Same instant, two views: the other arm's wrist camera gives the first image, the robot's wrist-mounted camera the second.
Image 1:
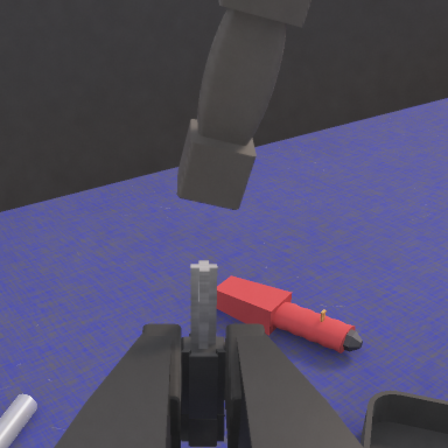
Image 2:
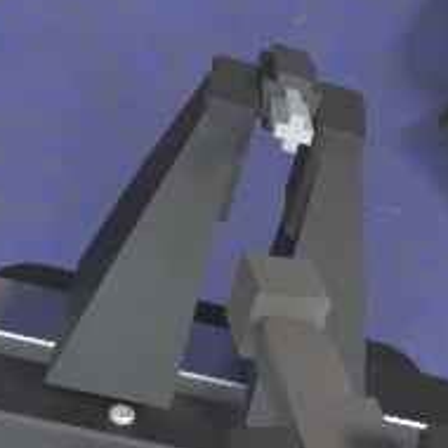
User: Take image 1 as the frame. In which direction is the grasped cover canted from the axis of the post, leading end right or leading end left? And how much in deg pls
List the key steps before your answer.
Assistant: Leading end at [207, 190]
30 mm back along its center line: [252, 33]
If it were straight, that would be at [209, 24]
The difference has a component of 42.5 px right
At about 5.83 px/mm, that's 42.5 / 5.83 = 7.3 mm
Its tail end leans asin(7.3 / 30) = 14° that way, so its leading end points left
Final answer: left, 14 degrees
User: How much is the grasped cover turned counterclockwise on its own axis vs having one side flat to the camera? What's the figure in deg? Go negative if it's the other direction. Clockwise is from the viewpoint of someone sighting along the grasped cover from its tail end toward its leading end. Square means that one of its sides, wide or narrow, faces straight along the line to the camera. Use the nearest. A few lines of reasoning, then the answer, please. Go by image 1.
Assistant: Across its leading end, its midline runs from [177, 184] to [236, 197]
Square to the camera, that would run from [177, 182] to [236, 199]
So it's rolled about 9° counterclockwise
Final answer: 9
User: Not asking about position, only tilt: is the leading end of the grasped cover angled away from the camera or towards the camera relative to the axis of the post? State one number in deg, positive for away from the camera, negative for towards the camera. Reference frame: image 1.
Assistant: 10
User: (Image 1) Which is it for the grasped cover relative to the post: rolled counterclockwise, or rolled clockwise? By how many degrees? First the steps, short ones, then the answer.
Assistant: Across its leading end, its midline runs from [177, 184] to [236, 197]
Matched to the post, that would run from [177, 183] to [236, 197]
So it's rolled about 1° counterclockwise
Final answer: counterclockwise, 1 degree
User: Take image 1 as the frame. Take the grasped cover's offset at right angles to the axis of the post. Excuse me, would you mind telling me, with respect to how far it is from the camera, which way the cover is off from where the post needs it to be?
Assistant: Too near the camera
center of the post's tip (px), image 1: [204, 265]
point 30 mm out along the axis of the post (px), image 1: [205, 141]
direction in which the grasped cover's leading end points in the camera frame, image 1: [-0.24, 0.80, 0.55]
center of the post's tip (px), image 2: [293, 134]
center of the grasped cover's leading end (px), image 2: [268, 287]
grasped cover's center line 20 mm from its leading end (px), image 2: [298, 363]
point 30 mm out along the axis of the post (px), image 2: [303, 183]
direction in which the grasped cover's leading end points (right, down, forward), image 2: [-0.24, -0.60, 0.77]
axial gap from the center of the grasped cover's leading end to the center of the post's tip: 24.3 mm
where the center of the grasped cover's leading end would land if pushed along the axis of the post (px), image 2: [265, 238]
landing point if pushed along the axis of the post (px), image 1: [205, 301]
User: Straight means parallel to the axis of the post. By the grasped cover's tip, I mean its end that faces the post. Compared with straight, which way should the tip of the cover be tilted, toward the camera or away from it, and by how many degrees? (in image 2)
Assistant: Away from the camera, 14°
